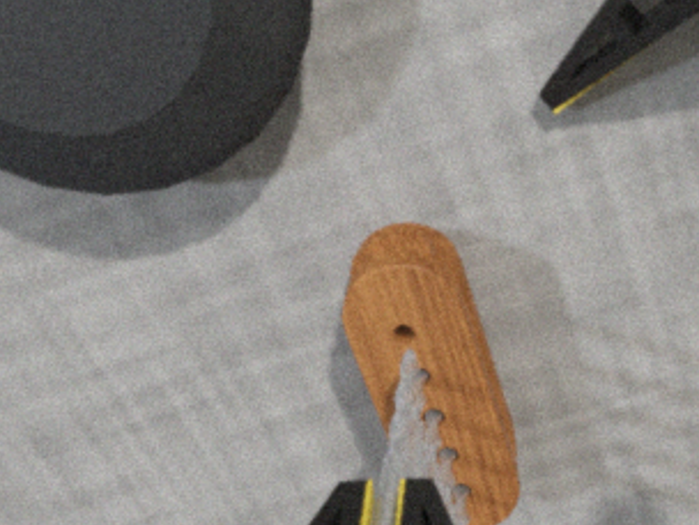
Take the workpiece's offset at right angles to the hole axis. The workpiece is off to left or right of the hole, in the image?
Right
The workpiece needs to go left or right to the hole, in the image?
Left
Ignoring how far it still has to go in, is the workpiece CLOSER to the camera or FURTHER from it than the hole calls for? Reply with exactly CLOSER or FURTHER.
CLOSER
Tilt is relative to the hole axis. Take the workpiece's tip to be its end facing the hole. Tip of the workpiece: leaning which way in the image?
Right
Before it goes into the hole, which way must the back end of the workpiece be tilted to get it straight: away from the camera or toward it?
The back end must be tilted 2° toward the camera.
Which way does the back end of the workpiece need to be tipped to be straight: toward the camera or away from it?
The back end needs to be tipped toward the camera.
